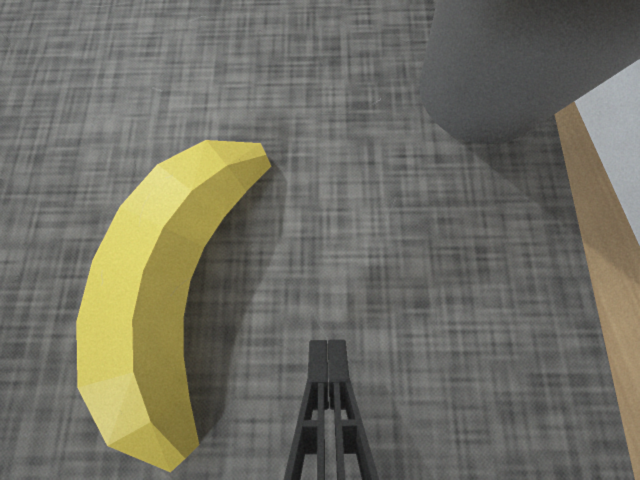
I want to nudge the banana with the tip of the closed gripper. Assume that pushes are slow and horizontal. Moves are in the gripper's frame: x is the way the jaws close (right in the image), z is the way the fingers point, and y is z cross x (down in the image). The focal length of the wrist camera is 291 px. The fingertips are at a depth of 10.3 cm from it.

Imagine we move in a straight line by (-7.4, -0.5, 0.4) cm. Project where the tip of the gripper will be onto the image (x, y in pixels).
(123, 336)

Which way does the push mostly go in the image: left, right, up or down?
left

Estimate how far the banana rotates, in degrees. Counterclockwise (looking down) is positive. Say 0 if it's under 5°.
-26
